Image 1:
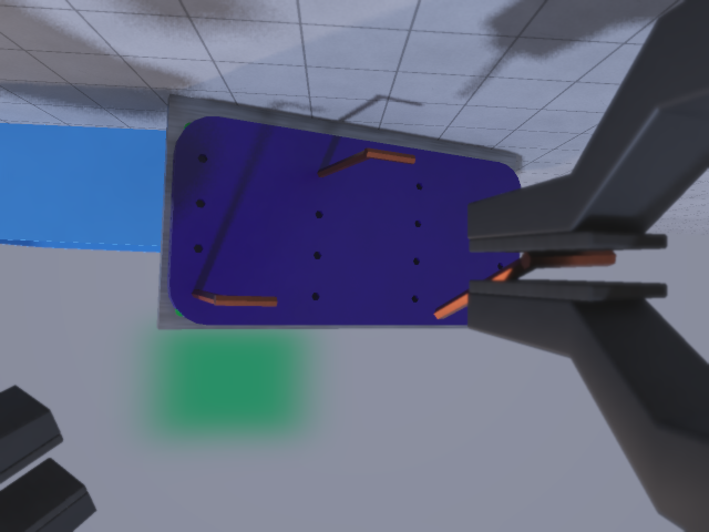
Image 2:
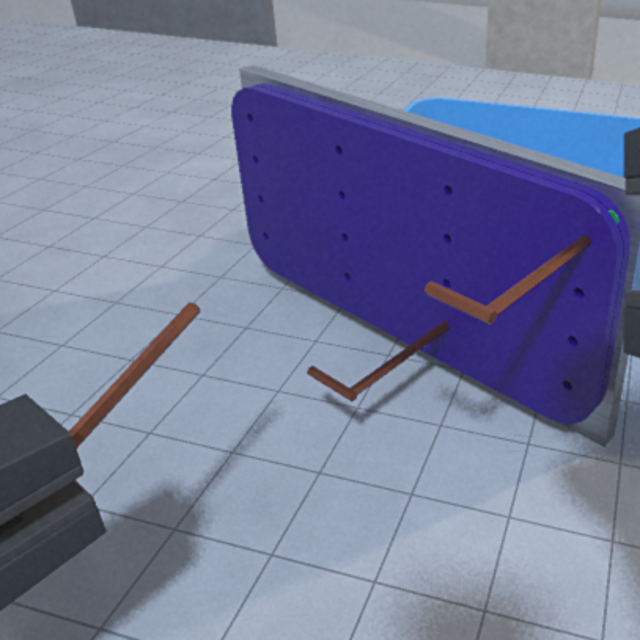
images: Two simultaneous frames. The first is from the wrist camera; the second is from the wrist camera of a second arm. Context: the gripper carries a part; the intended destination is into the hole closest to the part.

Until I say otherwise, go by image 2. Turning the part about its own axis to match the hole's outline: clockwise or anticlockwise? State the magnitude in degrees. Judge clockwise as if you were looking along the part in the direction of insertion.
Unclear from this view: somewhere between 16° clockwise and 17° anticlockwise. A closer look or another angle would help.

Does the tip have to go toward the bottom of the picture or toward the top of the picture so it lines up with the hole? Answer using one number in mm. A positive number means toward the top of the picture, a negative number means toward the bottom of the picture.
-2.4

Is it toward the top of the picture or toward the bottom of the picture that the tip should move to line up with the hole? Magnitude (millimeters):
2.4 mm down

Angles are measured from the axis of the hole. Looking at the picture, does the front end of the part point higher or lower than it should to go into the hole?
higher

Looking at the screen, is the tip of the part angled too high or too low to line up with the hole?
Too high

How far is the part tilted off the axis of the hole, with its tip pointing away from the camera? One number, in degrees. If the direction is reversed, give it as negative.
0

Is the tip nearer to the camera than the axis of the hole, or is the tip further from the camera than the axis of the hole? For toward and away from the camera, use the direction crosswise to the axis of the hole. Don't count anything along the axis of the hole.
Further
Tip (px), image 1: (439, 313)
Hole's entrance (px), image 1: (315, 296)
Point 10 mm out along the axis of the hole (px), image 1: (324, 297)
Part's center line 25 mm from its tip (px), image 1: (478, 291)
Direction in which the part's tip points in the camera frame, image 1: [-0.22, 0.29, 0.93]
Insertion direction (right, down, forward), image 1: [-0.43, 0.00, 0.90]
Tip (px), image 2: (195, 306)
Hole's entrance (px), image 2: (448, 190)
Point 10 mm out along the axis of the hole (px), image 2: (426, 201)
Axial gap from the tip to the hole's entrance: 85.8 mm
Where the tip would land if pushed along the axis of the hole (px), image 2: (439, 186)
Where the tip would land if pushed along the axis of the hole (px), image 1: (323, 297)

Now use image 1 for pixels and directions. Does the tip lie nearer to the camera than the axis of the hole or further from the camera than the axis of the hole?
Further
